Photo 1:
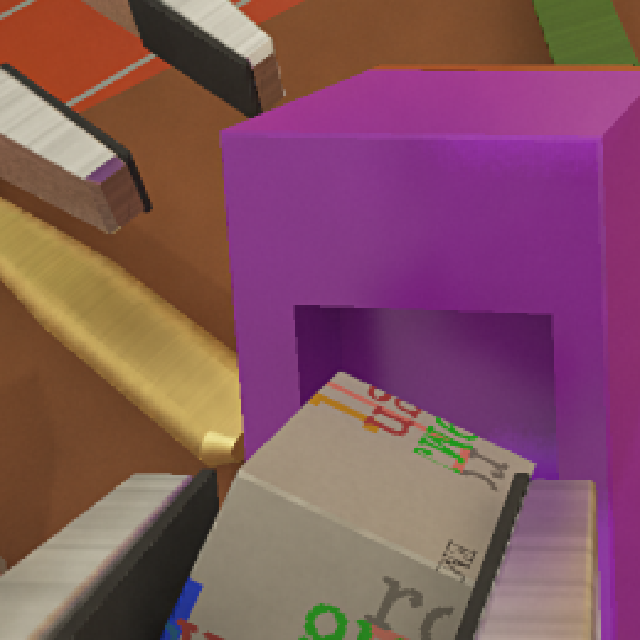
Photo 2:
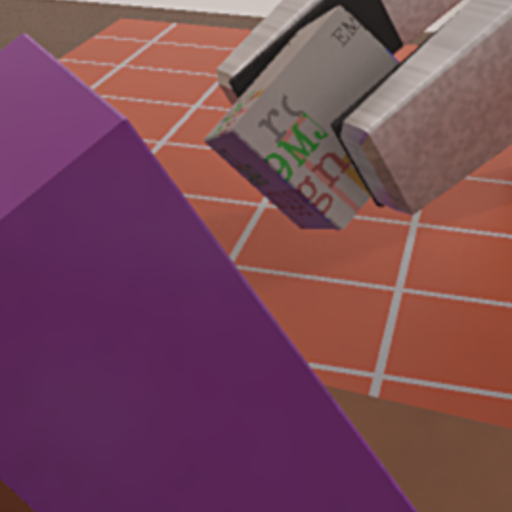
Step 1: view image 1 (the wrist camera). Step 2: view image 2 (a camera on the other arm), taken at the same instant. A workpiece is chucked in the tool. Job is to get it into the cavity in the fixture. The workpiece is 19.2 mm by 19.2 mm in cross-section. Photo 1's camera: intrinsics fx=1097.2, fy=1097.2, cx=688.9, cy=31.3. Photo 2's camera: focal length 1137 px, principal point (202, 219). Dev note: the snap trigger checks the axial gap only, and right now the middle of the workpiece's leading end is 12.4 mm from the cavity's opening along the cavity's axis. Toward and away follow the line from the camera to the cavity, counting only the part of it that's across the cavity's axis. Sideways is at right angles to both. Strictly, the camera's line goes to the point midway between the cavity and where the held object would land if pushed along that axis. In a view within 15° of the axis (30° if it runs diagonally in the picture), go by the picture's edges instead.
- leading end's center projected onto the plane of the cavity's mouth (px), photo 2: (197, 242)
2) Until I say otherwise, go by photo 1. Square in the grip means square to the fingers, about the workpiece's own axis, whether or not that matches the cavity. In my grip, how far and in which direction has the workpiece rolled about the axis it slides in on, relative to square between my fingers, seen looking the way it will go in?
26° clockwise
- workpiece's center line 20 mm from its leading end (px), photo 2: (362, 74)
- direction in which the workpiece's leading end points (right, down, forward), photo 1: [0.02, -0.02, 1.00]
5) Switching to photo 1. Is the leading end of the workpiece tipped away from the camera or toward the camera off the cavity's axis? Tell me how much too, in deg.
away, 10°
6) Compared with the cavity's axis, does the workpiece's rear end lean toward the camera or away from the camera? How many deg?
toward, 10°
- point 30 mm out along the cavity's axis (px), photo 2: (371, 100)
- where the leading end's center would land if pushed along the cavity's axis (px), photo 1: (442, 442)
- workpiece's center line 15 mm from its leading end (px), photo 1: (336, 603)
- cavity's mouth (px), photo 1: (427, 436)
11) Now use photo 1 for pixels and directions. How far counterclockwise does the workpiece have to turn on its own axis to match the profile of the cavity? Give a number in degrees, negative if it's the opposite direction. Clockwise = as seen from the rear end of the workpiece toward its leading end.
26
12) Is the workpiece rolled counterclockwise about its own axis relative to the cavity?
no
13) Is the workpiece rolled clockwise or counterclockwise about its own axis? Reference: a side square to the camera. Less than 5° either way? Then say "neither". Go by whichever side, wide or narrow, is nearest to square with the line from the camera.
counterclockwise
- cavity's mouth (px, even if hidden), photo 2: (199, 243)
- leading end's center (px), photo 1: (393, 513)
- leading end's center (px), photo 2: (268, 183)
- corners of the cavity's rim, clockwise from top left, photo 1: (293, 304), (552, 314), (561, 567), (311, 550)
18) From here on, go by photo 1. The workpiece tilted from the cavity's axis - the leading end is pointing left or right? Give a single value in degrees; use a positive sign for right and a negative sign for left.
-1
